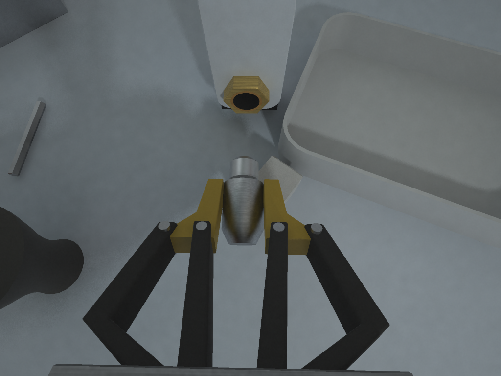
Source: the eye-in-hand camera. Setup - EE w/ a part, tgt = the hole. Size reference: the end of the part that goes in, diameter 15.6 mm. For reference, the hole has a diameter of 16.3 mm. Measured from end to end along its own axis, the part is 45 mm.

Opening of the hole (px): x=246, y=101
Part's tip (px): x=244, y=160
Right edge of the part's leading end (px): x=254, y=160
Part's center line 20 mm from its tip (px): x=243, y=195
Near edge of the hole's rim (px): x=246, y=92
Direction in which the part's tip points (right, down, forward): [0.02, -0.95, 0.32]
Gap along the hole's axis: 42 mm
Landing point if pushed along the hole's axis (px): x=245, y=96

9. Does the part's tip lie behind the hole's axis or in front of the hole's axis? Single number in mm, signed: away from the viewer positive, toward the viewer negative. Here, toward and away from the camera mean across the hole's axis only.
-5

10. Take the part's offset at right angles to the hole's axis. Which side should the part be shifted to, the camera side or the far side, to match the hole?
The far side, 5 mm.
